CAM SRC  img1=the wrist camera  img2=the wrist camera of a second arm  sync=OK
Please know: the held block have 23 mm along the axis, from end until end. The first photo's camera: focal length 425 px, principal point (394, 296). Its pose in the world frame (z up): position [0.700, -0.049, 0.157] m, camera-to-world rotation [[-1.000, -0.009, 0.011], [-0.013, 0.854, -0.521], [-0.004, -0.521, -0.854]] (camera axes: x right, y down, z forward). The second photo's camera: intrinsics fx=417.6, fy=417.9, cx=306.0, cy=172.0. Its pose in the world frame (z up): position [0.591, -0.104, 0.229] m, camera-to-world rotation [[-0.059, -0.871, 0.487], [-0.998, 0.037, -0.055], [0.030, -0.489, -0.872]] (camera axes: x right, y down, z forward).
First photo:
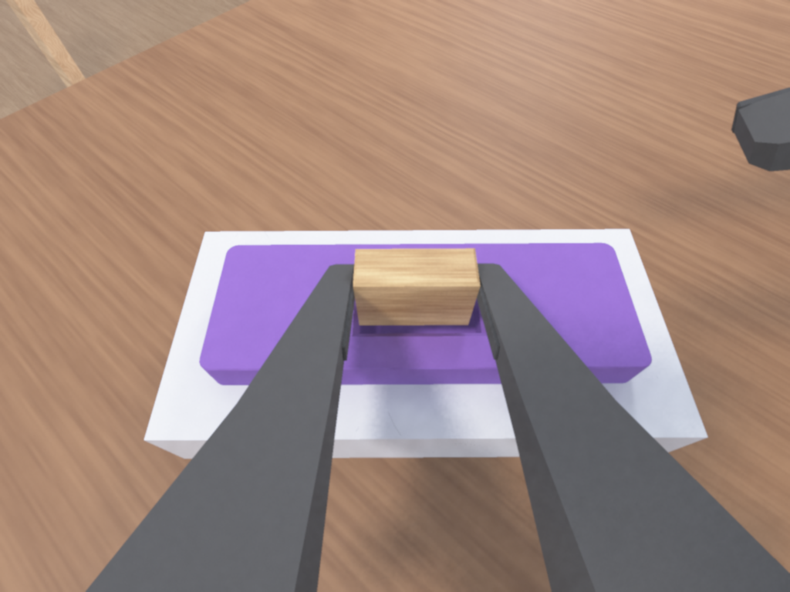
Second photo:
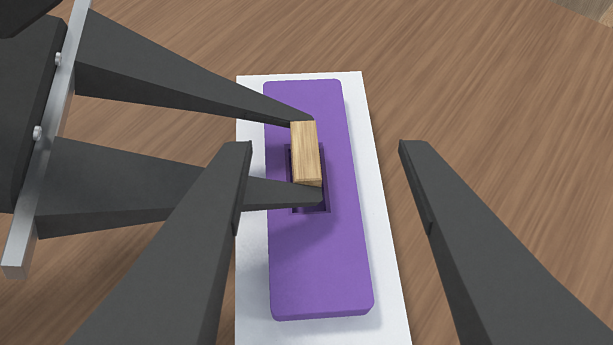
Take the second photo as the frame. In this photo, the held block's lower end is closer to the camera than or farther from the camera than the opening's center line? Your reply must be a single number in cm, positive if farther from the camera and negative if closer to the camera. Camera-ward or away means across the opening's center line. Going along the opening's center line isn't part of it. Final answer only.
0.20

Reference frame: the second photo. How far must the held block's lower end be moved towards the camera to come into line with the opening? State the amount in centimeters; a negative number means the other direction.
0.20

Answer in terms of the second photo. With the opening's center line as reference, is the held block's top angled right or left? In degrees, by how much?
0°

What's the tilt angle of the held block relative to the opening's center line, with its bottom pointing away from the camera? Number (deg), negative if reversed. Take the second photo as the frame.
0
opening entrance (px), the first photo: (419, 306)
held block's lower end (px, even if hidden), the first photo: (413, 308)
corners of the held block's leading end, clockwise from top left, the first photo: (363, 294), (461, 293), (464, 323), (362, 324)
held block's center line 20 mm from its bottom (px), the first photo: (415, 272)
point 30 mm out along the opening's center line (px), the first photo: (425, 247)
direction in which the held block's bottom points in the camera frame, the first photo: [0.00, 0.52, 0.85]
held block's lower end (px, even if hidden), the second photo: (304, 173)
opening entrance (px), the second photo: (306, 176)
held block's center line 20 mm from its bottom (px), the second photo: (305, 152)
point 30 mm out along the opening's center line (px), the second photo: (308, 144)
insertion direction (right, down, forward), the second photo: [-0.03, 0.49, 0.87]
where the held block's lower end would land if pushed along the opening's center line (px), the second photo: (304, 173)
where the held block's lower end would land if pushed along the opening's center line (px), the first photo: (413, 309)

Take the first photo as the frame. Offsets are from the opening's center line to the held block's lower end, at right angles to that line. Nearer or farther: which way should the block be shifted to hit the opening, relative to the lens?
Farther

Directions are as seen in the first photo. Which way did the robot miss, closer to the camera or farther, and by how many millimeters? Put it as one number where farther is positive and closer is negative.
-1.2 mm
